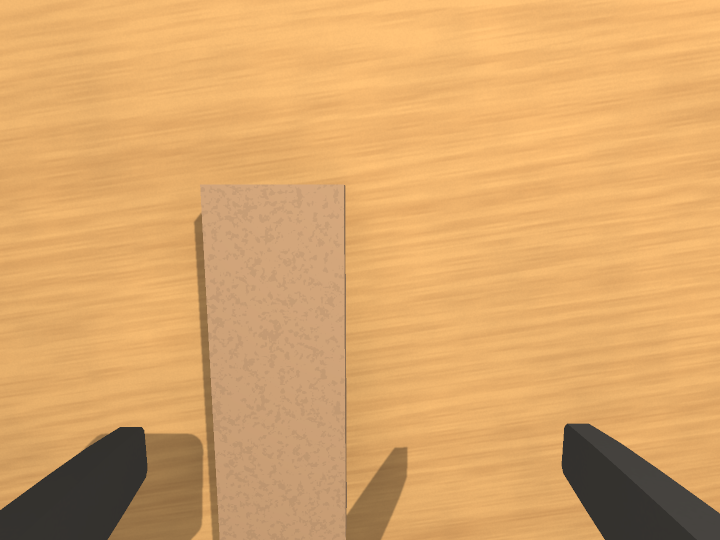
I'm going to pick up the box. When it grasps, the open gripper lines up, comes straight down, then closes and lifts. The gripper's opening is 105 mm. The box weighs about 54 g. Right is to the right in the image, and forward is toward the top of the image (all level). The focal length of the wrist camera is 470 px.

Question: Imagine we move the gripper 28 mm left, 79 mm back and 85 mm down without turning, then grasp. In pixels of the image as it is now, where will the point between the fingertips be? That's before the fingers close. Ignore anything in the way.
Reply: [294, 507]

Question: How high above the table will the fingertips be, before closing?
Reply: 7 mm

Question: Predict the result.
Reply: It's held firmly, and lifts cleanly.

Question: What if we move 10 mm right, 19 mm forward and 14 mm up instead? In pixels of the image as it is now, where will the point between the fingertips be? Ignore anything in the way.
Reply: [404, 403]

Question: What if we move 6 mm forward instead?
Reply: [355, 425]

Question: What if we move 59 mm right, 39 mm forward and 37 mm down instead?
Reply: [540, 270]

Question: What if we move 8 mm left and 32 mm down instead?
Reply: [329, 393]

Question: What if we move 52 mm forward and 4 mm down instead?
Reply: [355, 240]

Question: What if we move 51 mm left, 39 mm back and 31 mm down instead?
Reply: [201, 505]
